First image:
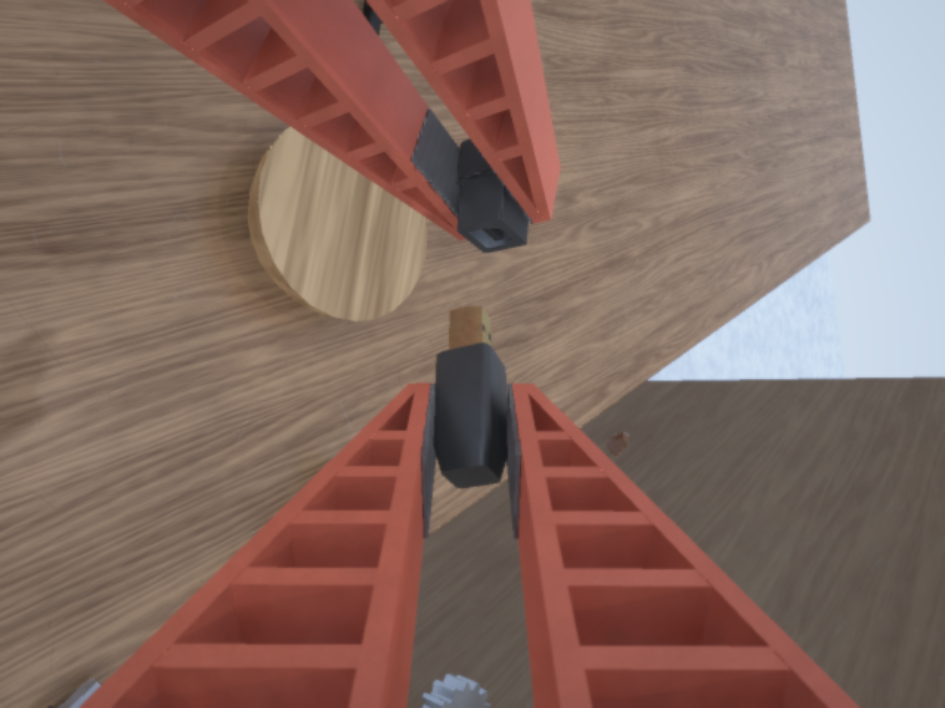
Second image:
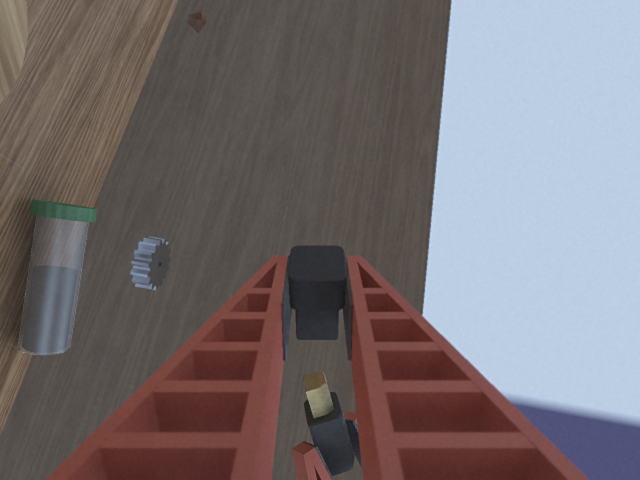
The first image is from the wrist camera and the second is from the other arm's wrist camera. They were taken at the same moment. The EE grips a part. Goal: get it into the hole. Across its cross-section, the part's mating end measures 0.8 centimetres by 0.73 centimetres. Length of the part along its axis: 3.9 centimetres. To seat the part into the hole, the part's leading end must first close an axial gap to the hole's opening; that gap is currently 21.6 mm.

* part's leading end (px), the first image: (471, 316)
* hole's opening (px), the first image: (492, 237)
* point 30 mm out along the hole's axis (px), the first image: (480, 356)
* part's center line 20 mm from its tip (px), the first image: (471, 392)
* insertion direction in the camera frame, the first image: [0.10, -0.95, 0.30]
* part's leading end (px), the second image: (314, 380)
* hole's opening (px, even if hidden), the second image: (317, 323)
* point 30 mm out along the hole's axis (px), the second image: (317, 386)
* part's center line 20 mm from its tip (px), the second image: (327, 424)
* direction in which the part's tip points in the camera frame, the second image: [-0.22, -0.89, -0.39]
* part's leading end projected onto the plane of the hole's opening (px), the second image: (314, 333)
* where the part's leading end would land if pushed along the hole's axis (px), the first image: (480, 230)

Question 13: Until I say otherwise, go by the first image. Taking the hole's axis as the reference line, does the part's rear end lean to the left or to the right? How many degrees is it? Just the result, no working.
right, 5 degrees

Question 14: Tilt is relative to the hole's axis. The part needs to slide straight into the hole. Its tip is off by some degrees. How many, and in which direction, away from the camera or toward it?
16 degrees, away from the camera.

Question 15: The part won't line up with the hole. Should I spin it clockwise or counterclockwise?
Spin it 11° counterclockwise.

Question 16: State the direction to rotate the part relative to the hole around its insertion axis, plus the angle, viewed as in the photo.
counterclockwise, 11°

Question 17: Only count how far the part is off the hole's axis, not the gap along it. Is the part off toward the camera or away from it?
toward

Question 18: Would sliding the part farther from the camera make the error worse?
No

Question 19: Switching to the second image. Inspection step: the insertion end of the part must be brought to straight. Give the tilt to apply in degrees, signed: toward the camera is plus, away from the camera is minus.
11°

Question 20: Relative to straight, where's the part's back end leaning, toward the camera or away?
It's leaning toward the camera.
